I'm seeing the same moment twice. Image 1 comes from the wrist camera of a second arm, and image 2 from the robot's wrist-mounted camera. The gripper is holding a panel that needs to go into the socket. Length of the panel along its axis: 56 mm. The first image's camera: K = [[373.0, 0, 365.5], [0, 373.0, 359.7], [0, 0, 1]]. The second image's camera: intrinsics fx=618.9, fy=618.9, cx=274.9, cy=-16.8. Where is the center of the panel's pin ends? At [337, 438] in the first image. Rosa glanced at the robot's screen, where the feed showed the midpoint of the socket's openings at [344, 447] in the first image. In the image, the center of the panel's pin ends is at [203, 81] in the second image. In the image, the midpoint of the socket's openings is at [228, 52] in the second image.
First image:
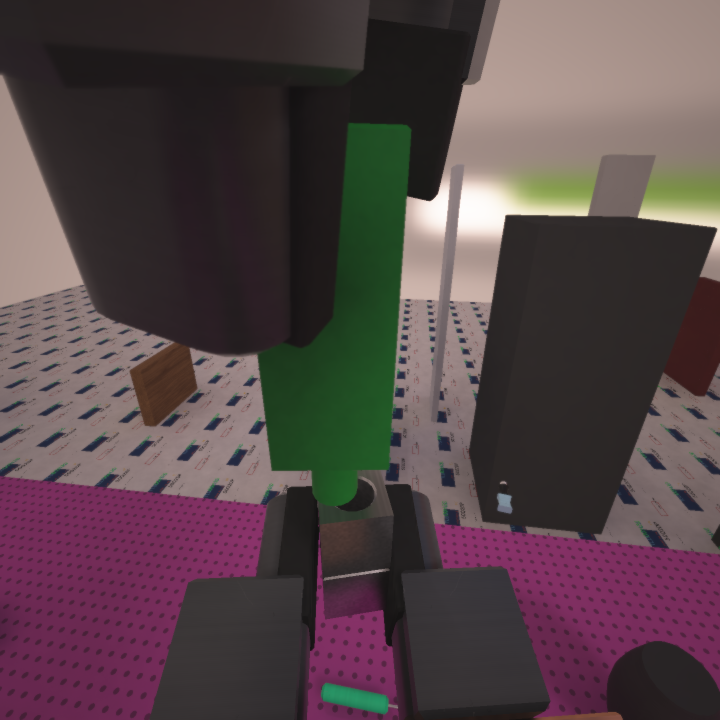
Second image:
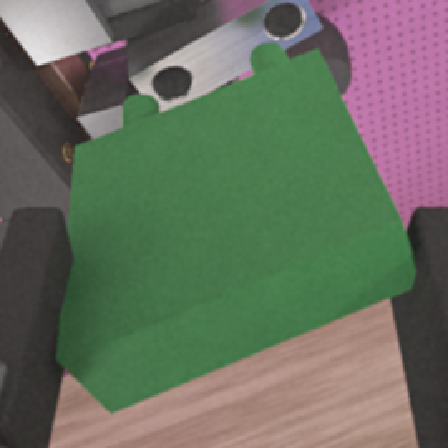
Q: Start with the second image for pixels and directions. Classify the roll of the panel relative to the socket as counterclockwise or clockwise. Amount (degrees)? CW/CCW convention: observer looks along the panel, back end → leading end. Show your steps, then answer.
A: Across its leading end, its midline runs from [123, 113] to [283, 49]
Matched to the socket, that would run from [129, 120] to [279, 41]
So it's rolled about 7° clockwise
=> 7° clockwise
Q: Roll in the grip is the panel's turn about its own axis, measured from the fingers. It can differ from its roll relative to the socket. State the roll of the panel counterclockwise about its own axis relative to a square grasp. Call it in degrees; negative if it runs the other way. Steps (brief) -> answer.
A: Across its leading end, its midline runs from [123, 113] to [283, 49]
Square in the fingers, that would run from [115, 88] to [287, 74]
So it's rolled about 22° counterclockwise
=> 22
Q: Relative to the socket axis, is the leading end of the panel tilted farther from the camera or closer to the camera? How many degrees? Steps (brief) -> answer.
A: If it were straight, the panel would be seen about 37° from end-on
It's seen about 38° from end-on
Its back end leans 38 - 37 = 1° farther from the camera, so its leading end points closer to the camera
=> 1° closer
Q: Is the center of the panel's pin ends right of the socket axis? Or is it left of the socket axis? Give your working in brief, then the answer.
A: Leading end at [203, 81], socket at [228, 52]
Gap along the axis ≈ 8.0 mm
Pushed straight in, it lands at [198, 60]
Its miss has a component of 30.9 px left
Scale that way ≈ 4.38 px/mm
Offset = 30.9 / 4.38 = 7.1 mm
=> Left
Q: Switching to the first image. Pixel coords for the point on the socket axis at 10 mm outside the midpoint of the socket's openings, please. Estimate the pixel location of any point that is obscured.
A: [343, 412]
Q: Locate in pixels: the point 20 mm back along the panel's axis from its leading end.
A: [336, 355]
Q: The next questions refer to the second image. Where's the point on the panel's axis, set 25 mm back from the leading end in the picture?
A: [219, 164]
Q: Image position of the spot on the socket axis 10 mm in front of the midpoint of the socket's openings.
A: [237, 77]
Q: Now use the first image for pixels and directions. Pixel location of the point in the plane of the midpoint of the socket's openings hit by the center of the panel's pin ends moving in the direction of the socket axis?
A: [338, 467]
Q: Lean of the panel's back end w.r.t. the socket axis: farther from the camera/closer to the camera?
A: Closer
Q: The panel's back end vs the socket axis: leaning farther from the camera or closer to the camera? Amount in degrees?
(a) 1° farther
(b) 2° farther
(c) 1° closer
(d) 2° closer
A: d
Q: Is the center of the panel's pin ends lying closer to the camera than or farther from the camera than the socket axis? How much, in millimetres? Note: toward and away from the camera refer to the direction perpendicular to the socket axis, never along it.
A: 6.9 mm closer
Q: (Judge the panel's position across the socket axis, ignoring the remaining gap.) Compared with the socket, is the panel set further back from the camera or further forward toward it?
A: Further forward
